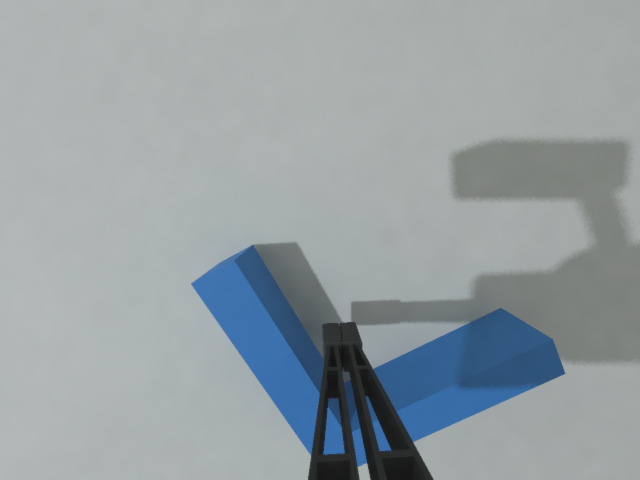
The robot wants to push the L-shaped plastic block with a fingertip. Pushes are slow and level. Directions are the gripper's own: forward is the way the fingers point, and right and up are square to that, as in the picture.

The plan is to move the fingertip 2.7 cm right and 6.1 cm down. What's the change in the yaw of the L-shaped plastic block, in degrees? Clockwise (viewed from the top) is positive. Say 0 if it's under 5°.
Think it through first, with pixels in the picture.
The push goes from (339, 336) to (389, 431).
In the picture, it goes mostly down.
The center of mass is at (360, 369). Projected to the push's height, it's at (362, 378).
The push's line passes through the center of mass.
Pushing down, through the center of mass, slides it with almost no turn.
Answer: 0

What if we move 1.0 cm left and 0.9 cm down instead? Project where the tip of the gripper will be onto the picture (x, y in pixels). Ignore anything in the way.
(319, 353)

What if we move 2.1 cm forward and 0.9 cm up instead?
(334, 300)

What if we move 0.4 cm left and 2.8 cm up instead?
(328, 284)

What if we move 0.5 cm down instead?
(339, 345)

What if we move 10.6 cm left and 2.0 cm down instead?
(134, 382)
